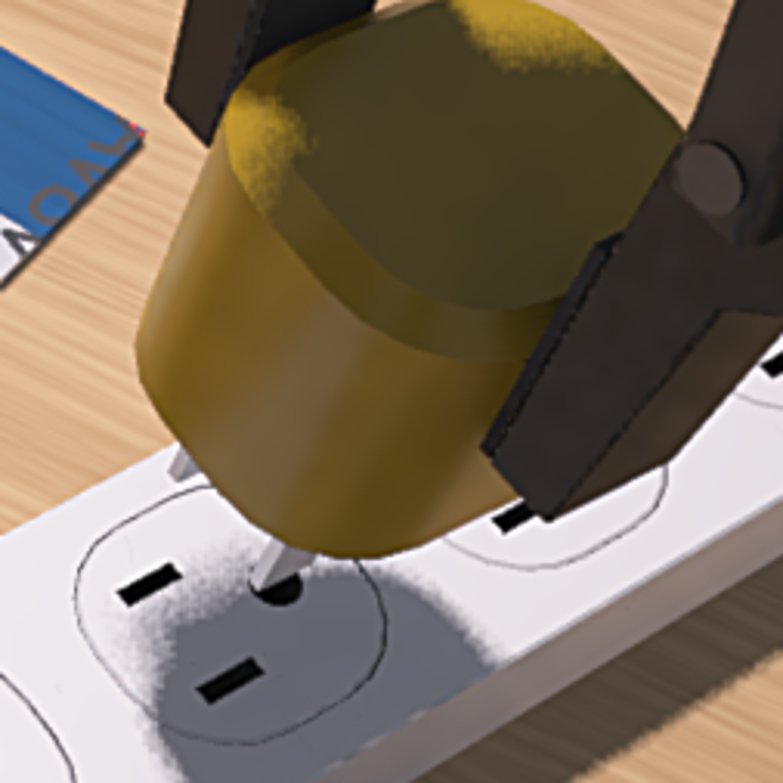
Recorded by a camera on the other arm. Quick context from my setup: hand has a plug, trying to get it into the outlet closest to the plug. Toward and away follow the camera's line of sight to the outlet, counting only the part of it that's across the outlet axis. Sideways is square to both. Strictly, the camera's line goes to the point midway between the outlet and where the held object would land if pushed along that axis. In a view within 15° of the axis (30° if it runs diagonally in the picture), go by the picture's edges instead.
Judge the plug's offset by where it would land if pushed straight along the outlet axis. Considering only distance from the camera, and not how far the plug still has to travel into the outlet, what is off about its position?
It is too far from the camera
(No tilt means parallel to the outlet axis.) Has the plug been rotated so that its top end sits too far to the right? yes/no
yes
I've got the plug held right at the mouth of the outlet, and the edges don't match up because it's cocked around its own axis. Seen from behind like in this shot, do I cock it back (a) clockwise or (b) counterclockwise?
b
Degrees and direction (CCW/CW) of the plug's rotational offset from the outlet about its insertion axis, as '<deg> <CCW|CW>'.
3 CW
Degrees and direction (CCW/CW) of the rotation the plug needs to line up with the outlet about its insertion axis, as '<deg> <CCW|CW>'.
3 CCW
